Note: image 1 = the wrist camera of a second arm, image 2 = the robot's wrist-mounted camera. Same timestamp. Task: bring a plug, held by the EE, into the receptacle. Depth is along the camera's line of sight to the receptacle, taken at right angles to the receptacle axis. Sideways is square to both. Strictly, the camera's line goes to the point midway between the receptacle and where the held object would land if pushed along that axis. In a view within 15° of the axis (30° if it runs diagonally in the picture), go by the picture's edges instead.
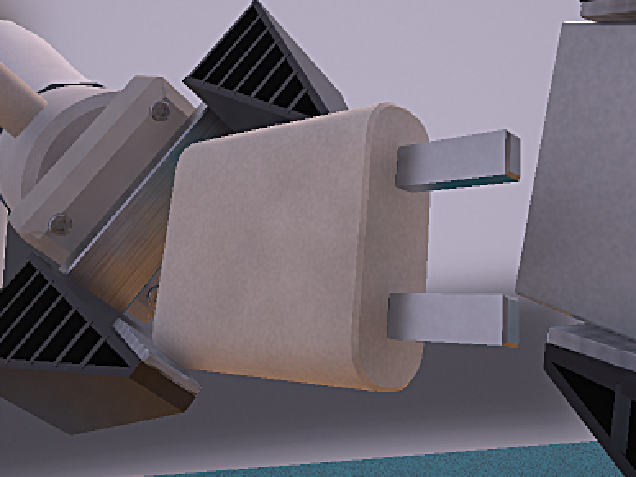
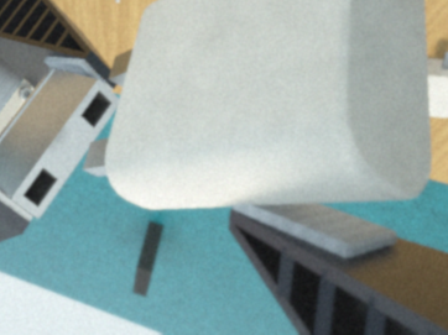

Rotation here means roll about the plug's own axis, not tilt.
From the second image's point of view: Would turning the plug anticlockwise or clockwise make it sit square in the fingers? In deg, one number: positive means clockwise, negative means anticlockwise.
-23.8

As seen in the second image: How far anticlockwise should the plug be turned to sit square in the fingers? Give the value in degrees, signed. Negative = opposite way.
23.8

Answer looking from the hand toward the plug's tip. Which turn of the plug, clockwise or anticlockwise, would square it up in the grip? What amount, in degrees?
23.8° anticlockwise
